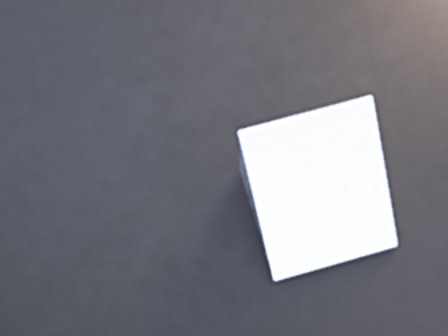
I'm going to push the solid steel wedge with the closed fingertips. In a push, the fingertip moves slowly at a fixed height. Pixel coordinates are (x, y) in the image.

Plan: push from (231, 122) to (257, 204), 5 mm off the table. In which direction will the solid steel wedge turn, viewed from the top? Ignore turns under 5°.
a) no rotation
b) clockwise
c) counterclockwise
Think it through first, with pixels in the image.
In the image, it goes mostly down.
The center of mass is at (313, 180). Projected to the push's height, it's at (312, 188).
The push's line passes left of the center of mass.
Pushing down, left of the center of mass, turns it counterclockwise.
Answer: c
